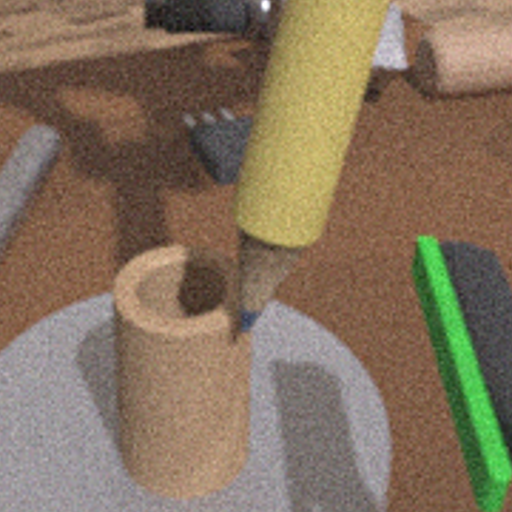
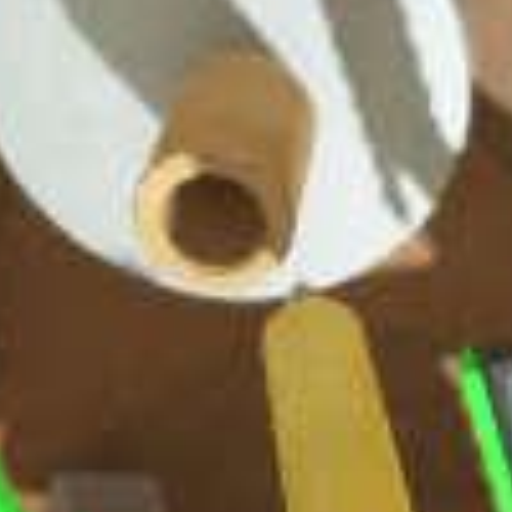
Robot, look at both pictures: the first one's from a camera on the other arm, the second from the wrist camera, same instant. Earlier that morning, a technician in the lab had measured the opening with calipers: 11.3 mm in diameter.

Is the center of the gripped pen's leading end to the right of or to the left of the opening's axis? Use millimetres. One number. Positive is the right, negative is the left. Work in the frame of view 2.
10.8

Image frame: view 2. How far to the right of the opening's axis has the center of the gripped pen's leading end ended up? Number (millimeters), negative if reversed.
10.8

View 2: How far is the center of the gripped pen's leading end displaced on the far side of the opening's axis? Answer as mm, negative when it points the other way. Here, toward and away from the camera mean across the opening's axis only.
3.8

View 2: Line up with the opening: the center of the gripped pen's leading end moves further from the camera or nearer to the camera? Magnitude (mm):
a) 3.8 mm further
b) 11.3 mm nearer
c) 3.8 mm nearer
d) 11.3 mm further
c

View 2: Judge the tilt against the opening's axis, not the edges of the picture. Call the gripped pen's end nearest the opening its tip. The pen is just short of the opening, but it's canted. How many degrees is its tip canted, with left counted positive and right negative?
+9°

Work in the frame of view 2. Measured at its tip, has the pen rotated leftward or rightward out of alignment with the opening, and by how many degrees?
Leftward, 9°

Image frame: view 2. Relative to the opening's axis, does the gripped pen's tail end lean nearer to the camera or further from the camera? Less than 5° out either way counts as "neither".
nearer

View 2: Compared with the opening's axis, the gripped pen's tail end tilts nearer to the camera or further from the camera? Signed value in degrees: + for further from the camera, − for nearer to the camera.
-9
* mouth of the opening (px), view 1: [182, 285]
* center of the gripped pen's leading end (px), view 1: [244, 330]
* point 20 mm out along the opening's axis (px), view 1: [180, 143]
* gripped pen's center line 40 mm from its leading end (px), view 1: [334, 9]
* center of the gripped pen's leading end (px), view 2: [301, 282]
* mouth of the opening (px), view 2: [212, 224]
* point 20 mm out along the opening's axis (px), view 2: [180, 323]
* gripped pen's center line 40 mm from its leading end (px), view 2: [339, 469]
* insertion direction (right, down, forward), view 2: [0.01, -0.63, 0.78]
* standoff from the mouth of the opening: 0.3 mm
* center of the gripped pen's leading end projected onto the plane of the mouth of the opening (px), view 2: [301, 281]
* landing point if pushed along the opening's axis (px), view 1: [244, 332]
